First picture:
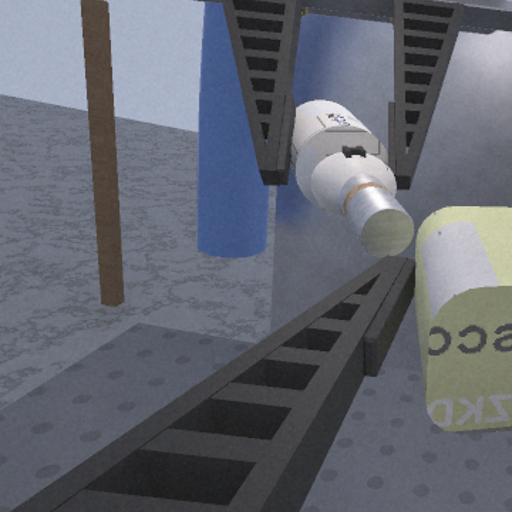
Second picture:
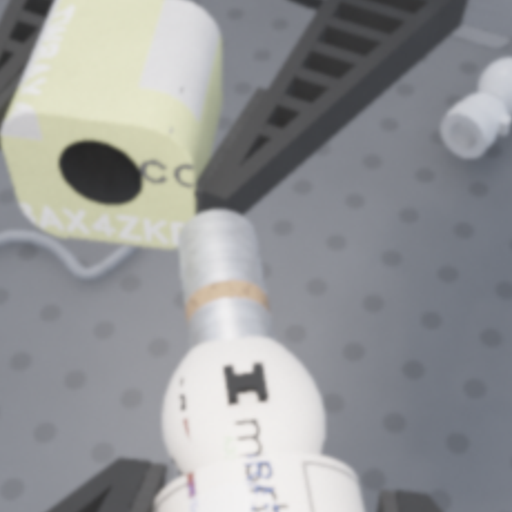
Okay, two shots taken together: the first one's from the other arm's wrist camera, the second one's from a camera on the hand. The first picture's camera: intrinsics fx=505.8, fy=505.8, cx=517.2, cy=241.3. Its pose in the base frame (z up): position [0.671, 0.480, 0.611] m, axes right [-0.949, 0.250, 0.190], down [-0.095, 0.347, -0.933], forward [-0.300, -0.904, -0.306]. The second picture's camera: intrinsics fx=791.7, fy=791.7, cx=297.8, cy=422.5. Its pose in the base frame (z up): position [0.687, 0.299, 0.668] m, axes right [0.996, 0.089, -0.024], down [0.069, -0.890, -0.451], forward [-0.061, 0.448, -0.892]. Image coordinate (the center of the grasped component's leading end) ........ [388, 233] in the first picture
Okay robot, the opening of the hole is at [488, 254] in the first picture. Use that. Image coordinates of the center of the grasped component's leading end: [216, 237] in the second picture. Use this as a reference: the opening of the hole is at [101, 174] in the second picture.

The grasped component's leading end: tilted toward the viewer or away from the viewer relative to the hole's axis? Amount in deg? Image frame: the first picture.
Away, 4°
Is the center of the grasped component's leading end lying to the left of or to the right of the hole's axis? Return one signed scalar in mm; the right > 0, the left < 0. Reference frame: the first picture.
-19
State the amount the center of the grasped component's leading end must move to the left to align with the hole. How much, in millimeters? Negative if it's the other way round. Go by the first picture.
-19
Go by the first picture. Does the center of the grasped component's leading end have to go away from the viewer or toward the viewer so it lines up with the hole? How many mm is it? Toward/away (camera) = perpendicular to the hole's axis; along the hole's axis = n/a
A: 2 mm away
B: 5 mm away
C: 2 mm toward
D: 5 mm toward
B
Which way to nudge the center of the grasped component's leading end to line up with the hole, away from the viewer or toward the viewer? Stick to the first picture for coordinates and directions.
Away
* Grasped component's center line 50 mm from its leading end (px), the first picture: [341, 165]
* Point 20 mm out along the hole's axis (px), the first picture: [472, 218]
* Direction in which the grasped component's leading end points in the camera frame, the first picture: [0.47, 0.41, -0.78]
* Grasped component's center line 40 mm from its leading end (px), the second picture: [252, 472]
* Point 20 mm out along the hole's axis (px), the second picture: [70, 270]
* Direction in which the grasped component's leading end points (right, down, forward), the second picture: [-0.16, -0.86, 0.49]
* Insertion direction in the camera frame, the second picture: [0.09, -0.86, 0.51]
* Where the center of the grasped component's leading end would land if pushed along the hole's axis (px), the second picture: [225, 189]
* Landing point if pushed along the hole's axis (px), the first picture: [388, 254]
